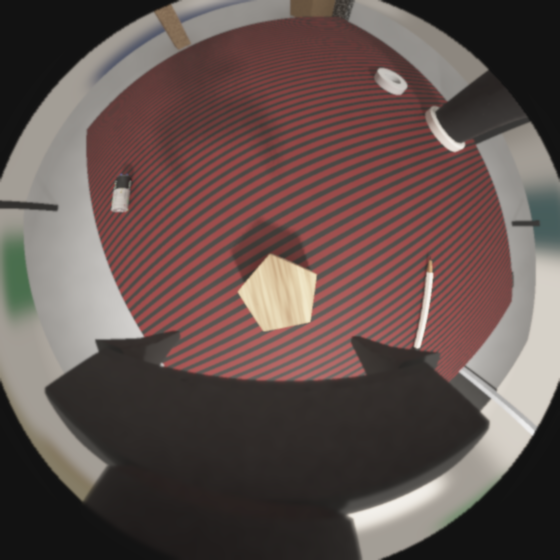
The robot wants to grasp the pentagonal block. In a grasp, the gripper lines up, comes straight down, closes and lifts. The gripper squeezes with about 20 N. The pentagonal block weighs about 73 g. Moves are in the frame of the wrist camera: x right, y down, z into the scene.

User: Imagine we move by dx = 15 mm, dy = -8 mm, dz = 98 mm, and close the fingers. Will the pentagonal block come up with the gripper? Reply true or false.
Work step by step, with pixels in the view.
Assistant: Open fingertips: [239, 302] and [330, 303]
Their height above the table: 13 mm
Way in: clear.
The fingers overlap it by 21 mm from their tips.
Width at the pads: 62 mm
Once gripped, the pads press on it about 20° from head-on.
Weight: about 73 g
Center of mass: [279, 291], 13 mm horizontally from the middle of where it's gripped
The pads can hold that.
Answer: true
